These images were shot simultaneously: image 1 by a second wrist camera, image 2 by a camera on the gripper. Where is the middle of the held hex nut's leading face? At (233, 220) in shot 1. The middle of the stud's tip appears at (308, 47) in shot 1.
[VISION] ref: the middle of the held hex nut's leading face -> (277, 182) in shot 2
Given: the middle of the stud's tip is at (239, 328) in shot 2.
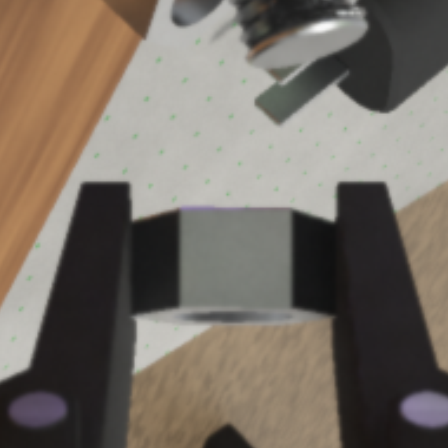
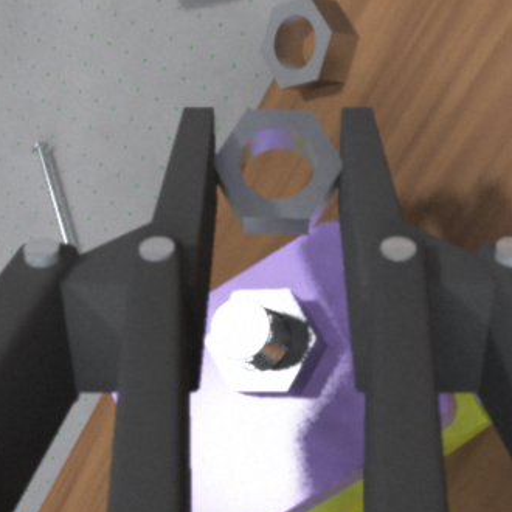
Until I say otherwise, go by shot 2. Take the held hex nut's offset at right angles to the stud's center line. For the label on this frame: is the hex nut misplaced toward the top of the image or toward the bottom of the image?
Top
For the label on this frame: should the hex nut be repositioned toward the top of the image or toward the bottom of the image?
Bottom
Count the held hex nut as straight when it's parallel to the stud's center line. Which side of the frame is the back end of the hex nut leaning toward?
Right
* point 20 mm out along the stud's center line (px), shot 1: (370, 255)
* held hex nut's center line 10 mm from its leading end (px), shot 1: (233, 315)
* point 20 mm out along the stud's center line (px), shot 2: (201, 306)
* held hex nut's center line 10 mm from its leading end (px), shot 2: (277, 163)
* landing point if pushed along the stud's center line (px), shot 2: (293, 198)
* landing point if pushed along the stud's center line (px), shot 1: (206, 130)
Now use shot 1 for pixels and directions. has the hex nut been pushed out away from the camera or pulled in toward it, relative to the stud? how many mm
pushed out away from the camera, 22.8 mm
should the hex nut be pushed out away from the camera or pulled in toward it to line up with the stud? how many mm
pulled in toward the camera, 22.8 mm
